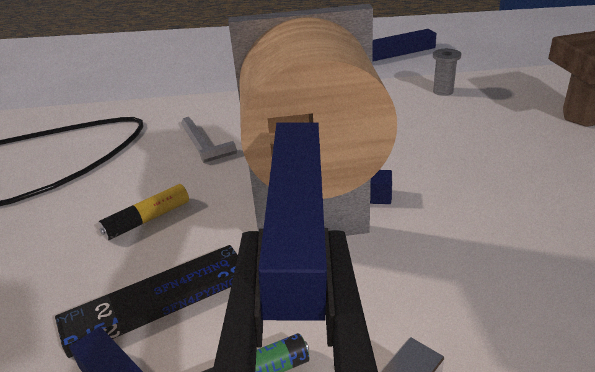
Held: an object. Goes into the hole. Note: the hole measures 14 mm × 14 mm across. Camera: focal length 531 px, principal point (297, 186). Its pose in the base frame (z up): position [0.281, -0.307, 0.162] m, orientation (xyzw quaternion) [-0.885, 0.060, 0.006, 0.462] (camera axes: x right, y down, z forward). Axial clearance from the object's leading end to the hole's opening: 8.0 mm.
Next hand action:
Swing the object's rear end 5° to the right and 6° further from the camera, pivoting on its tip. Roll it 4° anticlockwise, as seen from its rear end. Move the object 1.4 mm to the left and 2.4 mm further from the camera. Then slide it straight in.

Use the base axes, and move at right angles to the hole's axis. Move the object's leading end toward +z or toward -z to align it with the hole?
-z

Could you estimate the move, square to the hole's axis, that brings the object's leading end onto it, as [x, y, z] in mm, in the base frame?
[-1.1, 0.0, -2.5]

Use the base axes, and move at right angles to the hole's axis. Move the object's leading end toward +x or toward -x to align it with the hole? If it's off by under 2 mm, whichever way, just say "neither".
neither

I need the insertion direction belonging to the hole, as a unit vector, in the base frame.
[0.00, 1.00, 0.00]

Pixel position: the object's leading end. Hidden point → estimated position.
(297, 141)

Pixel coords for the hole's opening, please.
(291, 135)

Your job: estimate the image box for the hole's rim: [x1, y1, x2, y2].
[267, 113, 315, 157]

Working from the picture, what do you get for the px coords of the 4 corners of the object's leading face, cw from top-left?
(277, 123), (317, 123), (316, 158), (278, 158)

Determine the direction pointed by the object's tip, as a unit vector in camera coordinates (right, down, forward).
[0.01, -0.49, 0.87]

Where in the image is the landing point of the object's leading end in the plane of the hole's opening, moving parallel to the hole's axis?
(294, 128)

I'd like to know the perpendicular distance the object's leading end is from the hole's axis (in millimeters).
2.8
